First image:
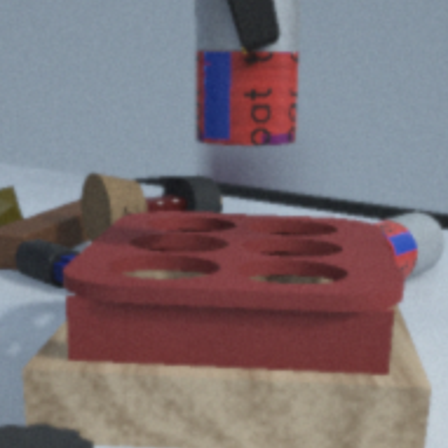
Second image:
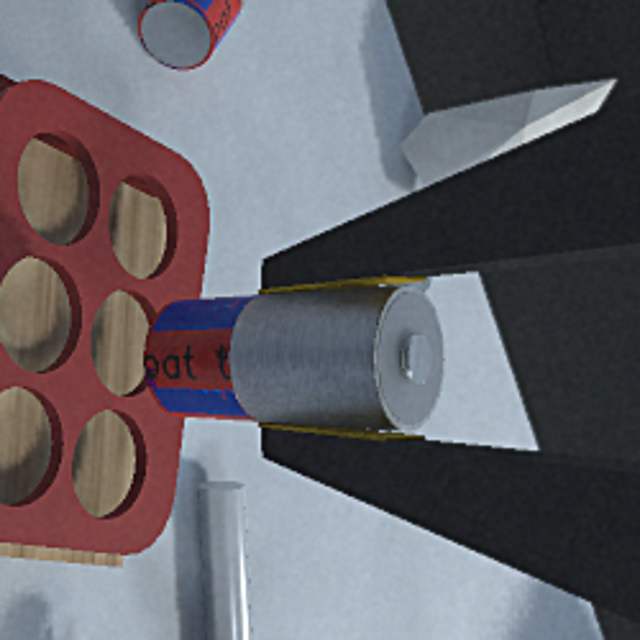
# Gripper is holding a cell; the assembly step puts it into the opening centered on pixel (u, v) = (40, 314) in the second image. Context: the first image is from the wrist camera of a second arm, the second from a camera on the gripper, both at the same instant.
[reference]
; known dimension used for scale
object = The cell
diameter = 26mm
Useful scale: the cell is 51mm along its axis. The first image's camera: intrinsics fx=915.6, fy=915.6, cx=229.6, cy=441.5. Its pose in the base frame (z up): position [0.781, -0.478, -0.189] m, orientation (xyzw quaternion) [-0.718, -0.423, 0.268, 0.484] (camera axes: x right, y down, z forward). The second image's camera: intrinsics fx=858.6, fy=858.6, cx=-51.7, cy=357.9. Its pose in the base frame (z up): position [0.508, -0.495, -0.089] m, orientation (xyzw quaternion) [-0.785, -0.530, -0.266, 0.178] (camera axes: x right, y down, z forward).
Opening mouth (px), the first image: (179, 242)
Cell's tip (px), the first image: (245, 142)
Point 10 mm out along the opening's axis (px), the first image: (179, 206)
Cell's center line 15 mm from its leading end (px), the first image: (246, 80)
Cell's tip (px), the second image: (181, 358)
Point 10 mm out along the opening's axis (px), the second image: (71, 312)
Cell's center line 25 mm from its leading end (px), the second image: (283, 358)
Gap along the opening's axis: 28 mm
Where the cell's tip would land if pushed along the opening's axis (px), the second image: (88, 358)
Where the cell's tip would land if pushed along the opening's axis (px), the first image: (242, 249)
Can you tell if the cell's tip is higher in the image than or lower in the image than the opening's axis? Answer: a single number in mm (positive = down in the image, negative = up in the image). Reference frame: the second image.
11
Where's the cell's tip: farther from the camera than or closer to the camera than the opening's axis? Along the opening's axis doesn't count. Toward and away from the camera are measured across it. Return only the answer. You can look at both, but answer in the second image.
Farther
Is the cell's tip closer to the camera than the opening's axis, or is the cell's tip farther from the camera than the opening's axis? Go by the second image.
Farther
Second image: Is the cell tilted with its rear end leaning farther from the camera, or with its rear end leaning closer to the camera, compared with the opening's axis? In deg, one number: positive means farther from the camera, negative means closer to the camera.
-1
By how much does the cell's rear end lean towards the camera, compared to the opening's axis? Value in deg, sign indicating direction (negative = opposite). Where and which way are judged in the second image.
1
